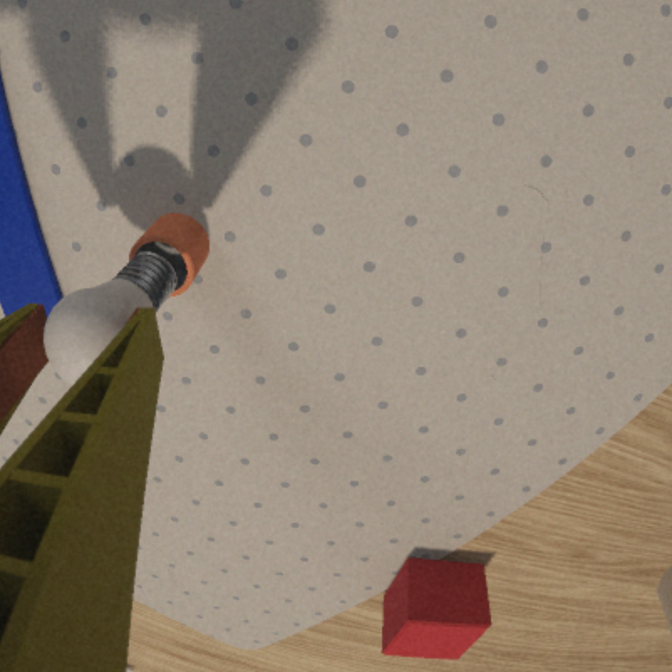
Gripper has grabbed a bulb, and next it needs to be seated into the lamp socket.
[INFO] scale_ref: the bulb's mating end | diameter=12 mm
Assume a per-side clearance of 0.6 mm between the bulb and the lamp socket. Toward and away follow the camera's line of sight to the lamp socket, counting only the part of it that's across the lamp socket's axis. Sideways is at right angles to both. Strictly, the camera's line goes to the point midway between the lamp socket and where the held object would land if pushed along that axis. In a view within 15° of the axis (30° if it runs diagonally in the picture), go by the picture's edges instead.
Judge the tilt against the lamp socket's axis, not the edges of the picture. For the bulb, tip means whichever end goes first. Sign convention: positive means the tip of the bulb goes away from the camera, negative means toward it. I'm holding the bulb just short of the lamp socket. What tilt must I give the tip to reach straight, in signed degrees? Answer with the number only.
11

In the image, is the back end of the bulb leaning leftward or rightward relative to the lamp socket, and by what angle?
Leftward, 3°

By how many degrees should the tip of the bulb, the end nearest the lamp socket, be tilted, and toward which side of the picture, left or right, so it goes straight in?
3° to the left

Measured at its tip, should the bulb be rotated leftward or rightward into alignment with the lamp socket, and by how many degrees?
Leftward, 3°
